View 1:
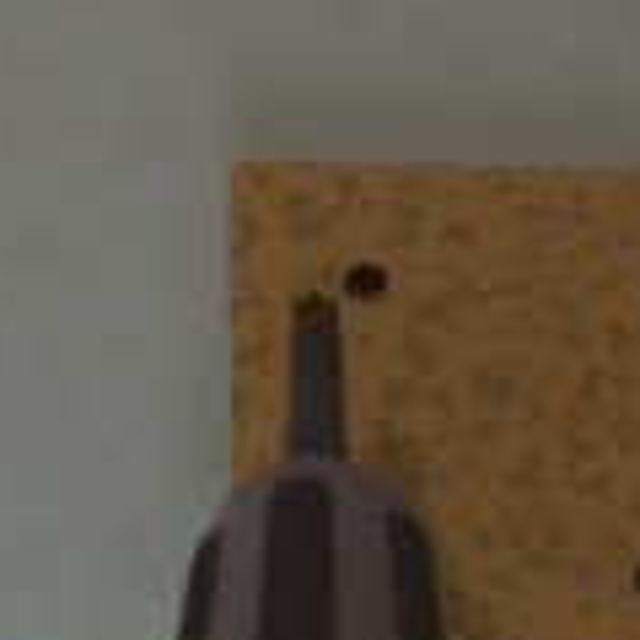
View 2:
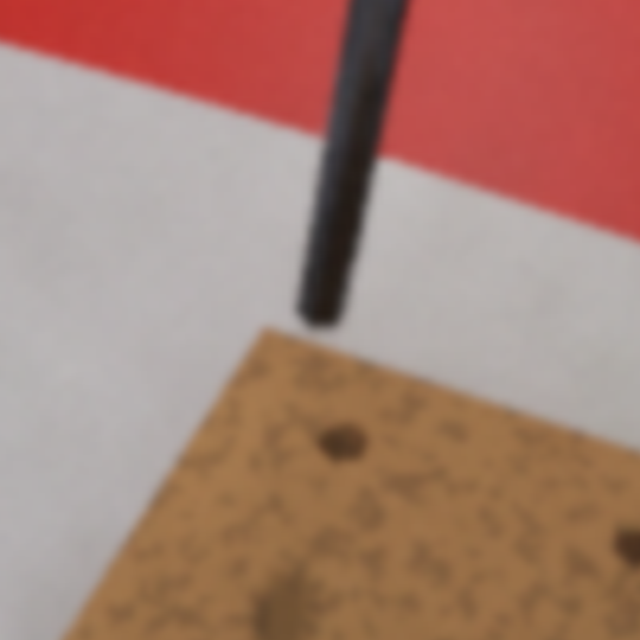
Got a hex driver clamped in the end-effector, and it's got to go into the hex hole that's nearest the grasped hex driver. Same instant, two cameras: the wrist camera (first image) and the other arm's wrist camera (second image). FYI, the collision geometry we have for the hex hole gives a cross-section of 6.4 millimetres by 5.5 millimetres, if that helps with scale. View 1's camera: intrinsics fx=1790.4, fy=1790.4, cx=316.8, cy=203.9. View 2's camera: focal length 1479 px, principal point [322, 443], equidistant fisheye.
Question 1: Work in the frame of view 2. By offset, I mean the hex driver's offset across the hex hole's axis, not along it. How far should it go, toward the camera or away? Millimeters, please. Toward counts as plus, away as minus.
+3.6 mm
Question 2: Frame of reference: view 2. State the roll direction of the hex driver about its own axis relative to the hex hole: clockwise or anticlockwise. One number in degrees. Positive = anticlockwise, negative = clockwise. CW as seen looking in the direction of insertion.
0
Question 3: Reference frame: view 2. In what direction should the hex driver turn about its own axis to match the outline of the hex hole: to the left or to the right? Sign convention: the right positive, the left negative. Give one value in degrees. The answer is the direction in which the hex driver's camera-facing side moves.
0
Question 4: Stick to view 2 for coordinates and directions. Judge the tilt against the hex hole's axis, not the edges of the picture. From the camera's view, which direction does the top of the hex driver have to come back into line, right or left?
Left
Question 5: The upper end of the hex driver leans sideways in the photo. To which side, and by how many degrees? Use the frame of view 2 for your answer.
Right, 7°
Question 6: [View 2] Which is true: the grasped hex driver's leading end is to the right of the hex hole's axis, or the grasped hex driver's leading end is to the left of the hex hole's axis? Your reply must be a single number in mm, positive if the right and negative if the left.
-3.1
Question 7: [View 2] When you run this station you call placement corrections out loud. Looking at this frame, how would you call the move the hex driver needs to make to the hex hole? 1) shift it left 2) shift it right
2
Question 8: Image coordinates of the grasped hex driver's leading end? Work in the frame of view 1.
[316, 314]
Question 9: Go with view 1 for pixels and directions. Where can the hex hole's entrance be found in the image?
[365, 286]
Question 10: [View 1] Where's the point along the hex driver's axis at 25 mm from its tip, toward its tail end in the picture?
[315, 377]
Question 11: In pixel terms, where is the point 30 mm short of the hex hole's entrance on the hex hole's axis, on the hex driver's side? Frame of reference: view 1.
[342, 364]
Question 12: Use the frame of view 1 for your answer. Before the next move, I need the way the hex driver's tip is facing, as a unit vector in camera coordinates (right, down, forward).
[0.00, -0.20, 0.98]
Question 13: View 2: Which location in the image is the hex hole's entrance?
[343, 442]
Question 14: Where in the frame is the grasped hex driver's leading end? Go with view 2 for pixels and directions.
[320, 315]
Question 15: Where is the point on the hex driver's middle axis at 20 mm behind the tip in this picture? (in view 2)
[344, 185]
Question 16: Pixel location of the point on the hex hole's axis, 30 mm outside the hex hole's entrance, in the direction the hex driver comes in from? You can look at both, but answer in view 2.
[348, 267]
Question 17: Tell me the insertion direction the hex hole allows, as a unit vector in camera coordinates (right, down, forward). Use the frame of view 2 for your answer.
[-0.01, 0.63, 0.77]
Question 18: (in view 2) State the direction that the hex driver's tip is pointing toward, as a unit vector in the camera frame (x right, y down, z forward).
[-0.13, 0.62, 0.77]
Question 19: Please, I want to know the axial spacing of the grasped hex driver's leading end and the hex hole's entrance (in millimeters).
18.8 mm
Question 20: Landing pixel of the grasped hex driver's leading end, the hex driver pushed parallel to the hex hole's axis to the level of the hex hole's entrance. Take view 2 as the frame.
[319, 420]
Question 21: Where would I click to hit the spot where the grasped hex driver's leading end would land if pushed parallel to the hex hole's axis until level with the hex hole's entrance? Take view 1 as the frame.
[332, 269]
